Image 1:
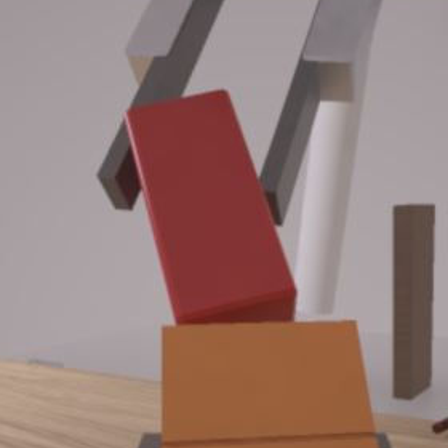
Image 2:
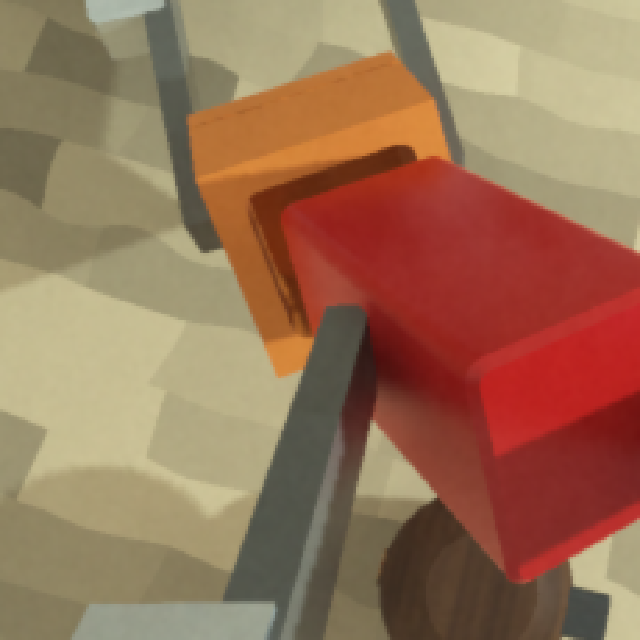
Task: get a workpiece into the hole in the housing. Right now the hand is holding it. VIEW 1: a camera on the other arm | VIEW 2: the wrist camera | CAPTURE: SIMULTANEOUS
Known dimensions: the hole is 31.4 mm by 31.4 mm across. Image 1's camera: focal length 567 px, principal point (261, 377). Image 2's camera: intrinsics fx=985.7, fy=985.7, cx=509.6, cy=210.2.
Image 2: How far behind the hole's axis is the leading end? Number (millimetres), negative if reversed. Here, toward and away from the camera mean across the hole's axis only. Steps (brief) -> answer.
Image 2: leading end at (381, 258), hole at (353, 243)
Image 1: leading end at (240, 334), hole at (255, 367)
Let g be the gap along the axis, d the offset away from image 2's camera, and s the offset to the right in image 2
s ≈ 3.3 mm
In image 2 it looks 4.4 mm out along the axis: 0.45 g + 0.89 d - 0.02 s = 4.4
In image 1 it looks 9.1 mm out along the axis: 0.89 g - 0.45 d + 0.08 s = 9.1
Solving: g = 9.9 mm, d = 0.0 mm
=> 0.0
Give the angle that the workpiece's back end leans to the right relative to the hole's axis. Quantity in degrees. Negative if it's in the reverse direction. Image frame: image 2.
12
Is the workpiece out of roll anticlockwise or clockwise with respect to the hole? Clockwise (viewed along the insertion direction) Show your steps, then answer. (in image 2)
Across its leading end, its midline runs from (305, 287) to (452, 231)
Matched to the hole, that would run from (307, 293) to (451, 225)
So it's rolled about 5° clockwise
=> clockwise
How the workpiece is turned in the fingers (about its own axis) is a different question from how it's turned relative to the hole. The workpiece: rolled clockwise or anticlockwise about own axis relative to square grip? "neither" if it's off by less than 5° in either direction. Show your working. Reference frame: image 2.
Across its leading end, its midline runs from (305, 287) to (452, 231)
Square in the fingers, that would run from (302, 273) to (454, 244)
So it's rolled about 10° anticlockwise
=> anticlockwise
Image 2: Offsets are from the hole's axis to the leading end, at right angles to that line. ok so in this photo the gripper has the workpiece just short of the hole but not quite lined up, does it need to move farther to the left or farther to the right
farther to the left
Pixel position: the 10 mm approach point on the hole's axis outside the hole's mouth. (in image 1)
(252, 334)
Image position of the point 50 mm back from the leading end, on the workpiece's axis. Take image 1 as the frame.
(197, 186)
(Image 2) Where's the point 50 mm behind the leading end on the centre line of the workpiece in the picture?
(523, 368)
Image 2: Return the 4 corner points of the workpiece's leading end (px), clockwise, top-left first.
(283, 211), (436, 158), (467, 300), (325, 359)
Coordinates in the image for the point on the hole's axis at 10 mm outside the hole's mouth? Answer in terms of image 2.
(364, 267)
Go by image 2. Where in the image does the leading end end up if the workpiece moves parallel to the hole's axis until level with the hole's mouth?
(370, 235)
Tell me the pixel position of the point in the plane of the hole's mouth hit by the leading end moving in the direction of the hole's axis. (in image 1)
(242, 367)
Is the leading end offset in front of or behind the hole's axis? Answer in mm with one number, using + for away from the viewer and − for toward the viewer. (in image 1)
-0.6
